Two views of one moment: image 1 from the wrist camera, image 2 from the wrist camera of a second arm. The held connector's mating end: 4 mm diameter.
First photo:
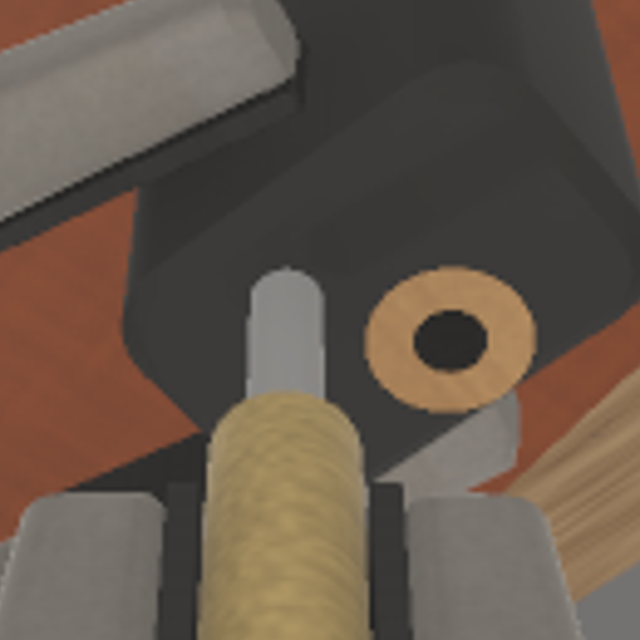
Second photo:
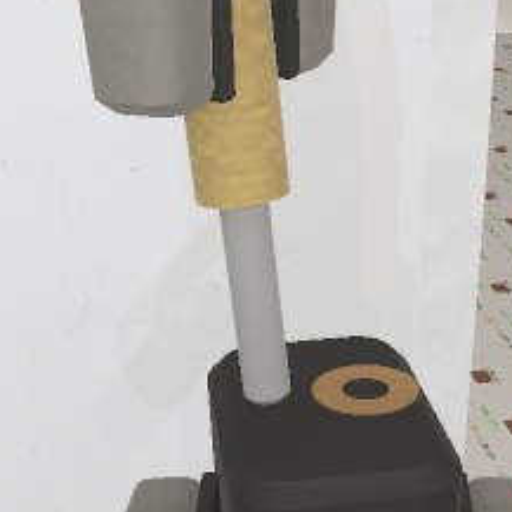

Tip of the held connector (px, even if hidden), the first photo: [286, 297]
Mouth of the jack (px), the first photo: [450, 341]
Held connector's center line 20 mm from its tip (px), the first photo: [285, 479]
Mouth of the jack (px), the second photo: [365, 389]
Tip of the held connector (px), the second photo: [268, 397]
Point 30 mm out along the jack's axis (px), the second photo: [365, 62]
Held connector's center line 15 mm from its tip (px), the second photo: [247, 230]
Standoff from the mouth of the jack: 2 mm
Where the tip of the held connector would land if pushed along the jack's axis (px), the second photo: [269, 422]
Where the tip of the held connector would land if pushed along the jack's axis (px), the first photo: [286, 274]

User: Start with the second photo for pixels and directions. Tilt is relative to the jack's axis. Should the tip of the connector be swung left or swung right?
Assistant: It should be swung left.

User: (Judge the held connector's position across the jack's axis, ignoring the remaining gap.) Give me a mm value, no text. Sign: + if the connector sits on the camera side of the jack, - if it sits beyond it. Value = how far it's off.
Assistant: 6

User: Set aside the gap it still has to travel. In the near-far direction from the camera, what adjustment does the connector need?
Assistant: Move it farther from the camera.

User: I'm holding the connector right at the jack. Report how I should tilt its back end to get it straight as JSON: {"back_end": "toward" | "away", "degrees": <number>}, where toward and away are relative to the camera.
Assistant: {"back_end": "toward", "degrees": 3}

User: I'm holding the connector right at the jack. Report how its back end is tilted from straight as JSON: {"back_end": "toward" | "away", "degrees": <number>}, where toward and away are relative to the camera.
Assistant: {"back_end": "away", "degrees": 3}
